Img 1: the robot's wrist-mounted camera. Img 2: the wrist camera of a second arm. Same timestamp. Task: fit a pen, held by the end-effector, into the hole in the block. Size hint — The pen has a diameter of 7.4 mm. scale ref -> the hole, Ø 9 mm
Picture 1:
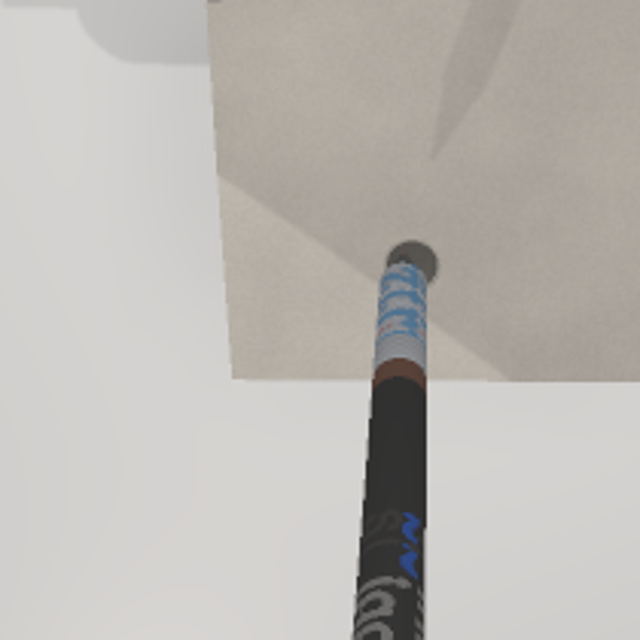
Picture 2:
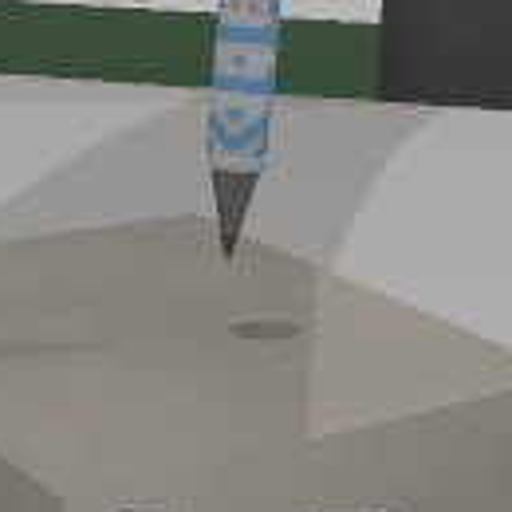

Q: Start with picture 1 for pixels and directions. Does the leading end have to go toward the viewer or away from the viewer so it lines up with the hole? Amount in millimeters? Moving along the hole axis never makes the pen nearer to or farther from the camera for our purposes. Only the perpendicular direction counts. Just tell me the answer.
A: Away, 6.2 mm
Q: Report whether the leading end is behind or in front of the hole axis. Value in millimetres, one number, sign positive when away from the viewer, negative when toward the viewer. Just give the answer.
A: -6.2
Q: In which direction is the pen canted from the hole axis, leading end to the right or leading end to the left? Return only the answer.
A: Left
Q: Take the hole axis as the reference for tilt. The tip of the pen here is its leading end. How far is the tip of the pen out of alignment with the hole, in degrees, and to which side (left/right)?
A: 2 degrees, left
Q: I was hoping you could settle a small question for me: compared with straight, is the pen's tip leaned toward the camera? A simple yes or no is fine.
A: Yes
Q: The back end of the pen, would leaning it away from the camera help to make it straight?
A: No
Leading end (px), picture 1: (404, 252)
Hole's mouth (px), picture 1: (412, 266)
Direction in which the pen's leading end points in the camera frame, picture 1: [0.07, -0.48, 0.87]
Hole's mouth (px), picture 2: (262, 326)
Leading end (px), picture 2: (227, 257)
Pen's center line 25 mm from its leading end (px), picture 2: (245, 57)
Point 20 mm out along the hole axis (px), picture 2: (267, 176)
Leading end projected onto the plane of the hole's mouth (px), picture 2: (225, 337)
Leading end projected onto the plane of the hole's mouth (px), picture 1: (406, 232)
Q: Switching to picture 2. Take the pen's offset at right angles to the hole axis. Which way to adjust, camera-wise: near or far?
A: Far.
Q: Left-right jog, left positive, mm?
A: -4.7 mm
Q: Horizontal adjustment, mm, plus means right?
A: 4.7 mm
